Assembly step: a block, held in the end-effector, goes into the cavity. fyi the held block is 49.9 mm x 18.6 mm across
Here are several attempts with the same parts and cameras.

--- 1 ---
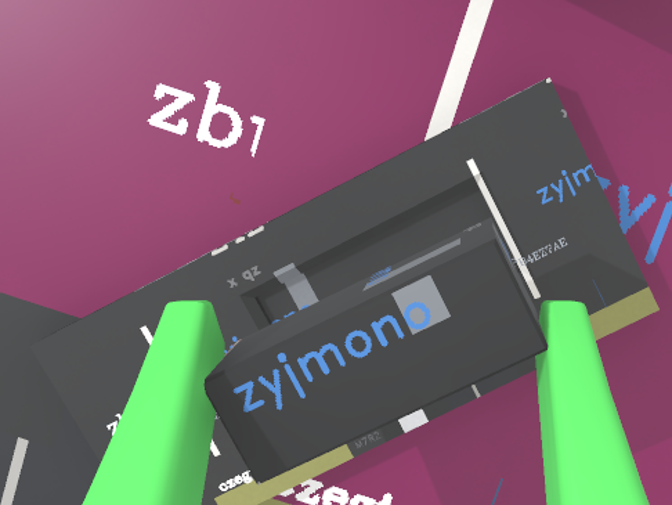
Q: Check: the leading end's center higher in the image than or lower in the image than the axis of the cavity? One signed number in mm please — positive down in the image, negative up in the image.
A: 2.6
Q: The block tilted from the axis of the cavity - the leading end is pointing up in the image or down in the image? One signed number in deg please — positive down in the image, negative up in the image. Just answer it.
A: -1
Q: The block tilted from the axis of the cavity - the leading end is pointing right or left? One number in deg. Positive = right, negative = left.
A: 1
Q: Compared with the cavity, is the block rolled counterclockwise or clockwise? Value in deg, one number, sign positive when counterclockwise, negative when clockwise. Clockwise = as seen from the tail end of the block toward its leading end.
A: -1
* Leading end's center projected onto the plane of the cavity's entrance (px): (393, 298)
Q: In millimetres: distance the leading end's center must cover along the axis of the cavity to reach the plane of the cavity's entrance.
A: Can't tell exactly from nearly end-on: about 13 to 33 mm. A side view would help.

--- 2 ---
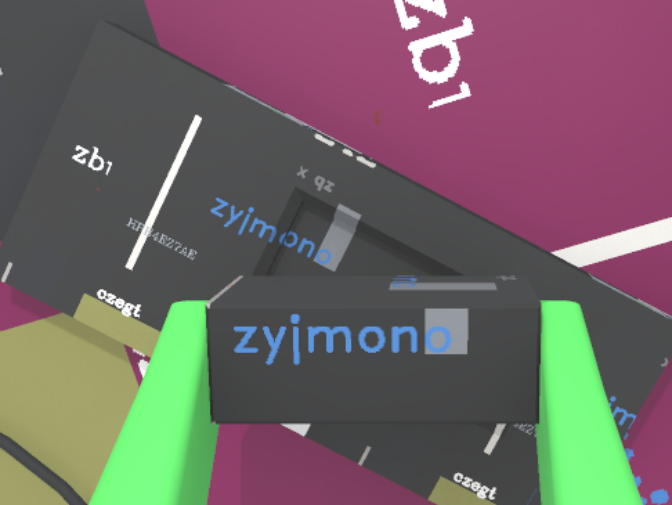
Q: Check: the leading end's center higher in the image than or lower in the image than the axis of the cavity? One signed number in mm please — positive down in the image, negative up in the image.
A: 1.1
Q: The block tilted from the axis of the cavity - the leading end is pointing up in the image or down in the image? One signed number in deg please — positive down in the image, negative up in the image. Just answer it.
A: -1
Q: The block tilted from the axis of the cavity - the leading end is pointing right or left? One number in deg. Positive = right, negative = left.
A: -3
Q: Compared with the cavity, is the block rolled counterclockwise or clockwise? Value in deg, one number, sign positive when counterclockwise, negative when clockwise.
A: 28
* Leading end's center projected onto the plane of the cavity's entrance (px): (386, 320)
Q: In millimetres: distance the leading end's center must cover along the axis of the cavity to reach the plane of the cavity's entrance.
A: Can't tell exactly from nearly end-on: about 0 to 14 mm. A side view would help.

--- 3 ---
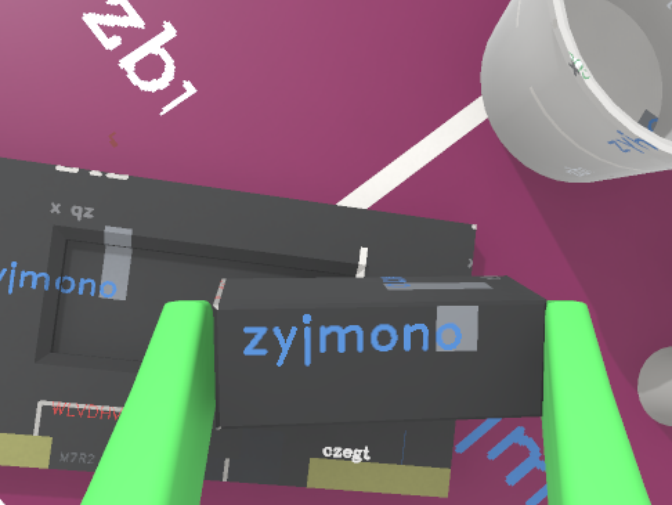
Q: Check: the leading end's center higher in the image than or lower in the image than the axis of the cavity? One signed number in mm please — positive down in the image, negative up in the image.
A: 2.9
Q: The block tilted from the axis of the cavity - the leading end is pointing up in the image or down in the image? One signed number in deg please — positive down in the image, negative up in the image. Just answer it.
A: -12
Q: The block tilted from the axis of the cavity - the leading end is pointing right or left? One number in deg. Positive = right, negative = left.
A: 3
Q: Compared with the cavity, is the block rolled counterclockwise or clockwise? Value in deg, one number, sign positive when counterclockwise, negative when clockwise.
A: 8
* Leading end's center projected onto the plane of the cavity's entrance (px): (362, 328)
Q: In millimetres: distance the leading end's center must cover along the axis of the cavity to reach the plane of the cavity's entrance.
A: Can't tell exactly from nearly end-on: about 0 to 14 mm. A side view would help.

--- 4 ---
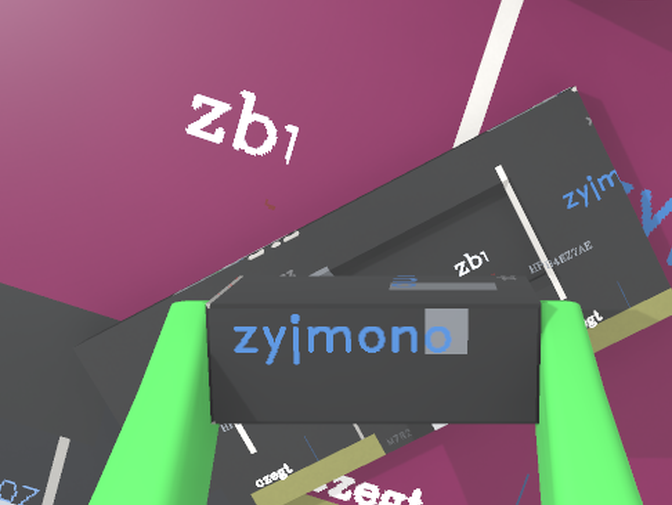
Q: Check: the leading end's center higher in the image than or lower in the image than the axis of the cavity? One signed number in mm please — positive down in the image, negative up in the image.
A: 1.0
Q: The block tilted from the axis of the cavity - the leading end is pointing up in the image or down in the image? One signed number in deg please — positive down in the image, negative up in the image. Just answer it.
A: 0
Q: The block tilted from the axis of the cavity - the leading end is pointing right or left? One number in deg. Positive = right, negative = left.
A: -1
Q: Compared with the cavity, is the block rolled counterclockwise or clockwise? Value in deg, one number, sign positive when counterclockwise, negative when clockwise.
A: -27
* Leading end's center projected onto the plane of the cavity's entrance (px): (392, 293)
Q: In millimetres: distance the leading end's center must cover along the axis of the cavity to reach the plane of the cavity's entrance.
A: Can't tell exactly from nearly end-on: about 19 to 39 mm. A side view would help.

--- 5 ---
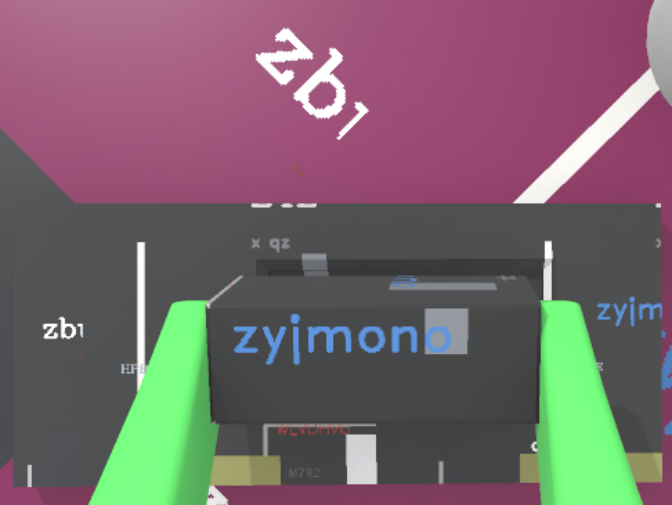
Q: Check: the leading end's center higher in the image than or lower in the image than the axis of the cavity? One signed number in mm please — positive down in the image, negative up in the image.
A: 0.4
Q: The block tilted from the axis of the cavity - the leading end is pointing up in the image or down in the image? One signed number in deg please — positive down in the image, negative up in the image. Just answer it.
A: -11
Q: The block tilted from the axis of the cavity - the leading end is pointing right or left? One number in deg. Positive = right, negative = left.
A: 1
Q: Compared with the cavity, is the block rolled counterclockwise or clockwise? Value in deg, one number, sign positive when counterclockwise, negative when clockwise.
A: 0
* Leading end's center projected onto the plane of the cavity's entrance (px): (384, 326)
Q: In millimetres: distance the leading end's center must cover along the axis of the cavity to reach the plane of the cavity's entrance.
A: Can't tell exactly from nearly end-on: about 0 to 14 mm. A side view would help.

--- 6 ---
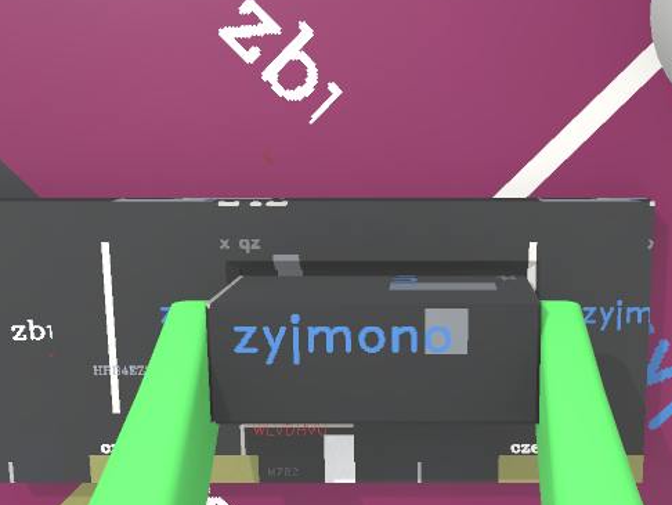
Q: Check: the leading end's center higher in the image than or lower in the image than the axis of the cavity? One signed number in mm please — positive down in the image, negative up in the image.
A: 0.0
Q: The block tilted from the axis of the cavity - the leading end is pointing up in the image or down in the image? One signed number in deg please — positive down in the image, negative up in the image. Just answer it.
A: 0
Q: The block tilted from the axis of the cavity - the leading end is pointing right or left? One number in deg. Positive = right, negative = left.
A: 0
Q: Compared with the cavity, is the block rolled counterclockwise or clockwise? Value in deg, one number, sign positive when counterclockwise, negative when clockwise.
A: 0
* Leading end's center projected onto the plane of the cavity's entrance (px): (383, 326)
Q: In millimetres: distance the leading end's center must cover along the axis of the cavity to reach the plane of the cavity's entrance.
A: Can't tell exactly from nearly end-on: about 0 to 8 mm. A side view would help.
